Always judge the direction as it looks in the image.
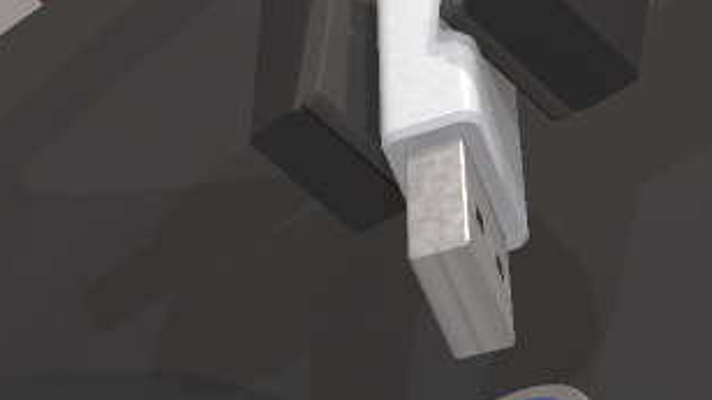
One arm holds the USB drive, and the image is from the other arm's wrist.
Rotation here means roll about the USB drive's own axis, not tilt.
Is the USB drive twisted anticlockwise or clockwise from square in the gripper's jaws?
Clockwise
